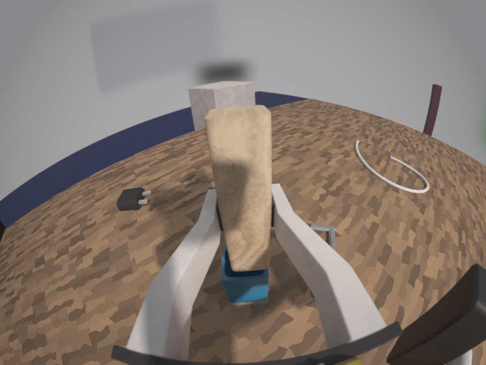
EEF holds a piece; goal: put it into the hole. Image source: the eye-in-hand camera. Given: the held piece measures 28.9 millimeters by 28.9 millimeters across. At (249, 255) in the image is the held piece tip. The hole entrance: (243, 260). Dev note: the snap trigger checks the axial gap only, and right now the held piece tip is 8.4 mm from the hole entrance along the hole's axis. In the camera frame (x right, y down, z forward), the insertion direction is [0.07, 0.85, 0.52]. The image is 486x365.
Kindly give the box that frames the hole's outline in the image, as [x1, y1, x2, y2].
[224, 244, 265, 277]
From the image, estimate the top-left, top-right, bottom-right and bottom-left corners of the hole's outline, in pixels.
(225, 247), (261, 244), (265, 274), (224, 277)
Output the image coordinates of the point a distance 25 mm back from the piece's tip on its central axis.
(247, 233)
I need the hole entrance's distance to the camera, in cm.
16.1 cm
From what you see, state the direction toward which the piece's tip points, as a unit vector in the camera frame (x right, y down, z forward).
[0.07, 0.85, 0.52]
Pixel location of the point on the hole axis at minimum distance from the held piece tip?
(243, 254)
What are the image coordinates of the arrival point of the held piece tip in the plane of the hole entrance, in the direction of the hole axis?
(249, 261)
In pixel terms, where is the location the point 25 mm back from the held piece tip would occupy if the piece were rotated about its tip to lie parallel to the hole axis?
(247, 233)
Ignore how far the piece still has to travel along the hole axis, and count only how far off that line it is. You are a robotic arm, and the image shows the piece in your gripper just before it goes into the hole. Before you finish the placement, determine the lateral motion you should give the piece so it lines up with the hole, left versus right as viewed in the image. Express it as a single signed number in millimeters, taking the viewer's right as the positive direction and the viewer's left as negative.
-4.8 mm
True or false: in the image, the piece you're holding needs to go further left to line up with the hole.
True
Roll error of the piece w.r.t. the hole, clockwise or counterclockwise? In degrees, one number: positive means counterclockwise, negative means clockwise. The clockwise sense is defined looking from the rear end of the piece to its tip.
0
